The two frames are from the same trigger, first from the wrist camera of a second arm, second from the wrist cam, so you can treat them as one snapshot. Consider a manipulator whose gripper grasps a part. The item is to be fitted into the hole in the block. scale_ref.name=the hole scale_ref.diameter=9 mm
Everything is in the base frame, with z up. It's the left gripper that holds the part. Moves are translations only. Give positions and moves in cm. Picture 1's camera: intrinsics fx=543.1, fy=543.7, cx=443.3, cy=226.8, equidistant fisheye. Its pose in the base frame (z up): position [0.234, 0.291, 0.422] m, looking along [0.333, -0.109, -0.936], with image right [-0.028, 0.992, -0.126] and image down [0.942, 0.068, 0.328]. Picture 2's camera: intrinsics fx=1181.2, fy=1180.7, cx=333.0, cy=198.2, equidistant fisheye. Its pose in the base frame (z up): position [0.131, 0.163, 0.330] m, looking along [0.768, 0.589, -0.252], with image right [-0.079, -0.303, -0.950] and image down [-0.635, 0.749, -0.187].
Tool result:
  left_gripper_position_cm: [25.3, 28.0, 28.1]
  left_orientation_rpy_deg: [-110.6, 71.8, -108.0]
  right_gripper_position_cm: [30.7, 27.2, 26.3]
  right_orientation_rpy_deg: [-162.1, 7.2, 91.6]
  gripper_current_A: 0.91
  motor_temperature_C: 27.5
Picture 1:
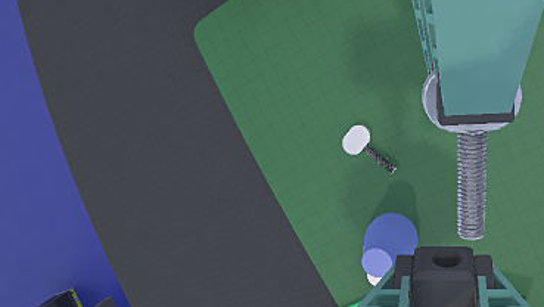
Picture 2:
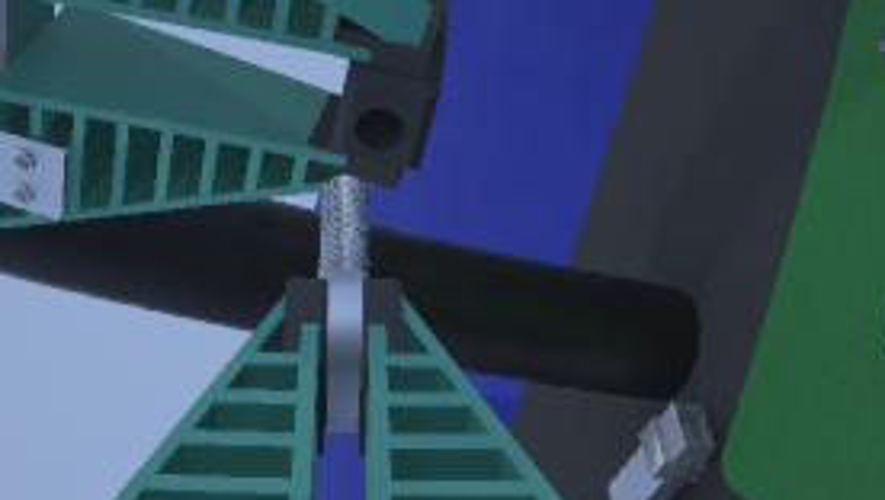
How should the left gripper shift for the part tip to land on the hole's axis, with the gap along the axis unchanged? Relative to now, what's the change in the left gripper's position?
[-0.1, -0.7, -0.3]
